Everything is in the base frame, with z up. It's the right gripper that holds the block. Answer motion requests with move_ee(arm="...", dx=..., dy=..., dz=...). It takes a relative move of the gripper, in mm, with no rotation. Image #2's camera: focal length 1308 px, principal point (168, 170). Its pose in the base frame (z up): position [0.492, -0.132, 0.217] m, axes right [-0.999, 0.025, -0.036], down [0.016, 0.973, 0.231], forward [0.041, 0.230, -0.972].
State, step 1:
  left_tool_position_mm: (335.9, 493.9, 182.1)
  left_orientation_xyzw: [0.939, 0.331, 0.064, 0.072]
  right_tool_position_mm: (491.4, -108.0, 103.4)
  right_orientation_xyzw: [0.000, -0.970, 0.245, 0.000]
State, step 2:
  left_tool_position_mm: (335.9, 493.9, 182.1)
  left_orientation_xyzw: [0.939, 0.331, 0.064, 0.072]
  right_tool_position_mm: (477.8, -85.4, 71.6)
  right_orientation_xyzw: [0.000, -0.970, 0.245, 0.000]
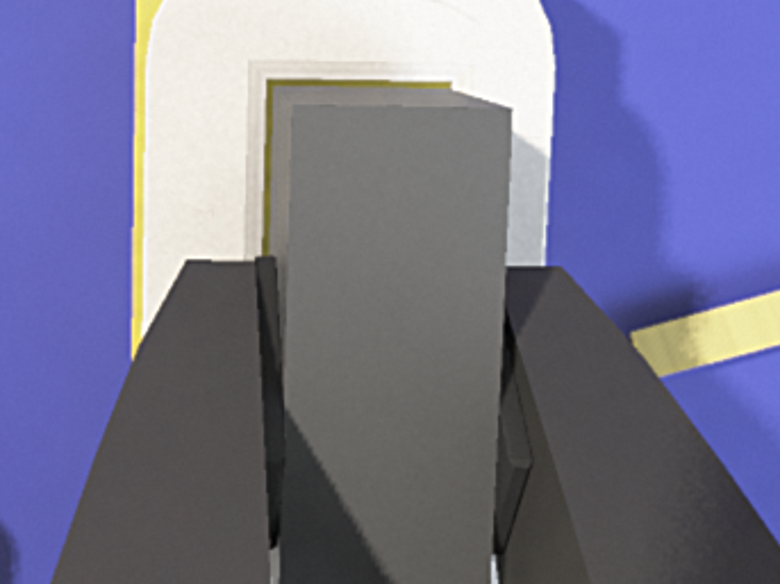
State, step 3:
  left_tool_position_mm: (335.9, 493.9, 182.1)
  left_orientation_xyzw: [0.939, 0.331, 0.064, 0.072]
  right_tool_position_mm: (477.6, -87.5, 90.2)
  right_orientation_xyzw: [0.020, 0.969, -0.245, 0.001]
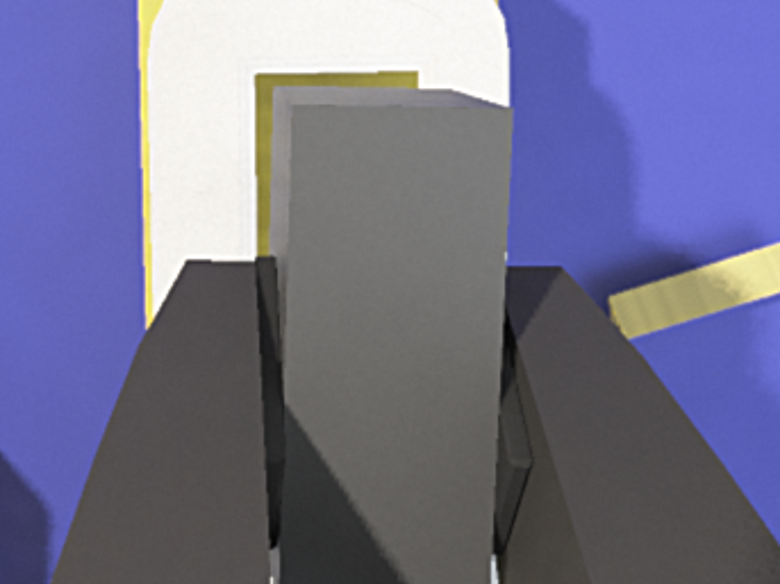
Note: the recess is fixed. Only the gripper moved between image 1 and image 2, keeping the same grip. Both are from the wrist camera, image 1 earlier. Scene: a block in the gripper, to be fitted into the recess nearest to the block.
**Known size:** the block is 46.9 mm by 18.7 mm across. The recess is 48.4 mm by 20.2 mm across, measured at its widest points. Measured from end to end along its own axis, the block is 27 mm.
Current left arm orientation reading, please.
[0.939, 0.331, 0.064, 0.072]
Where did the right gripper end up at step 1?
(491.4, -108.0, 103.4)
